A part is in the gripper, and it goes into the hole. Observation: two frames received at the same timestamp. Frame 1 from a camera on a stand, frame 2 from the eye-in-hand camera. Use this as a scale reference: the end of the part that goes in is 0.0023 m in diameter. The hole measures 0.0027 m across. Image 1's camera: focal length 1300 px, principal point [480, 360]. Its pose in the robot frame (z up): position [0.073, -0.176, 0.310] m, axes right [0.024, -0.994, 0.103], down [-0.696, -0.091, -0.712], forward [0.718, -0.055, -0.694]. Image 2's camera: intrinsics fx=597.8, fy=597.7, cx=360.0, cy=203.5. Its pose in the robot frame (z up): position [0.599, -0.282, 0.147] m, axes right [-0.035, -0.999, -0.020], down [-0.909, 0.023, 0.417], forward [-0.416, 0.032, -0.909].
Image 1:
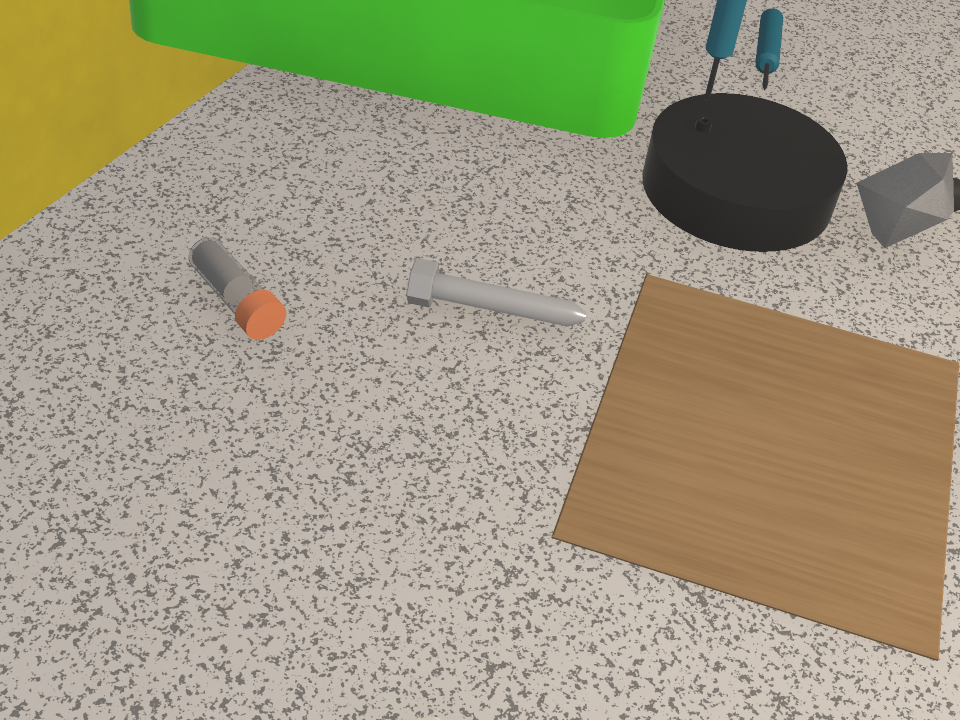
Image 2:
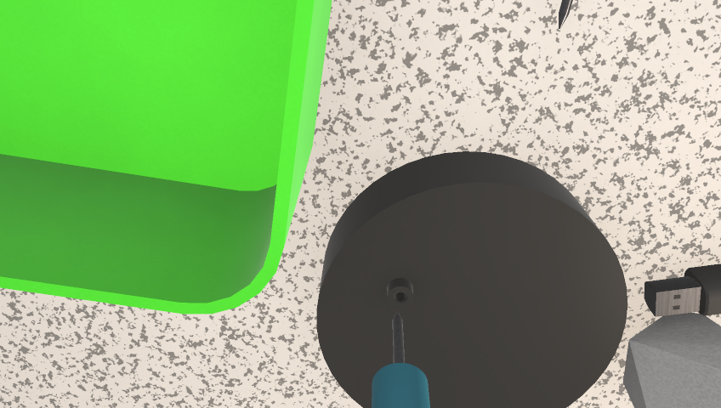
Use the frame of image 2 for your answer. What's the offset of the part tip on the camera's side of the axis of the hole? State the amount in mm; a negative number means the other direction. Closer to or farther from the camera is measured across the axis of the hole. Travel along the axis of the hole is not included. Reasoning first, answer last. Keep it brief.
Image 2: tip at [397, 311], hole at [400, 297]
Image 1: tip at [706, 101], hole at [704, 120]
Let g be the gap along the axis, d the offset away from image 2's camera, and s the offset to the right in image 2
s ≈ -1.0 mm
In image 2 it looks 3.1 mm out along the axis: 0.55 g + 0.83 d + 0.01 s = 3.1
In image 1 it looks 7.0 mm out along the axis: 0.85 g - 0.51 d + 0.15 s = 7.0
Solving: g = 7.6 mm, d = -1.3 mm
=> 1.3
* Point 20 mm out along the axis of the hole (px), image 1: [716, 77]
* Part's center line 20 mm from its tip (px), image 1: [717, 58]
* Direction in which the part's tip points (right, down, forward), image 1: [-0.09, 0.70, 0.71]
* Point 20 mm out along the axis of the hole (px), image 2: [404, 350]
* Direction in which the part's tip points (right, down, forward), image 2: [0.03, -0.43, 0.90]
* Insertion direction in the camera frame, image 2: [0.02, -0.42, 0.91]
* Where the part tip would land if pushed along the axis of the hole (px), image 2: [396, 293]
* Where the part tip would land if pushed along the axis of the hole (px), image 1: [701, 118]
